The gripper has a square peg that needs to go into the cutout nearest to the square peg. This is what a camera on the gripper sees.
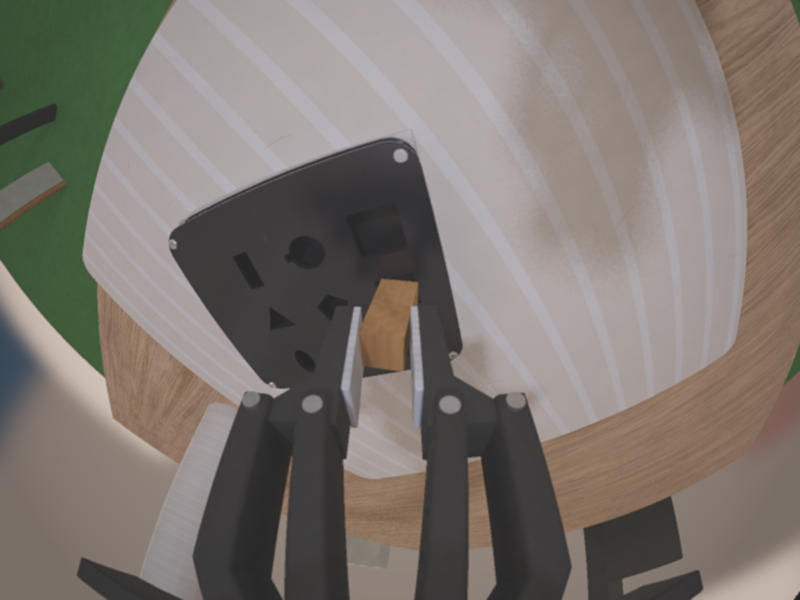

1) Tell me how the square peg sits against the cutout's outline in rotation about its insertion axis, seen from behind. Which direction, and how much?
Clockwise, 15.1 degrees
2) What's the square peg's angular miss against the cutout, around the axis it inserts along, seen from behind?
15.1 degrees clockwise
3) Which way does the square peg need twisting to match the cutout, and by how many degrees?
Counterclockwise, 15.1°
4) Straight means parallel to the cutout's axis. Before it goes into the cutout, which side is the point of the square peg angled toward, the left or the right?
It's angled toward the right.
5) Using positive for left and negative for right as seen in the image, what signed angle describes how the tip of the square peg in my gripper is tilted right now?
-10.6°
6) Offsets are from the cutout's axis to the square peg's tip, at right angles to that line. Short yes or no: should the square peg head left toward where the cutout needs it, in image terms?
Yes
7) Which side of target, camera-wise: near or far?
Near.
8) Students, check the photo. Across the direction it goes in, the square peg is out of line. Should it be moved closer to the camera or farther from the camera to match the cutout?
Farther
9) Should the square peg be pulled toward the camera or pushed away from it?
pushed
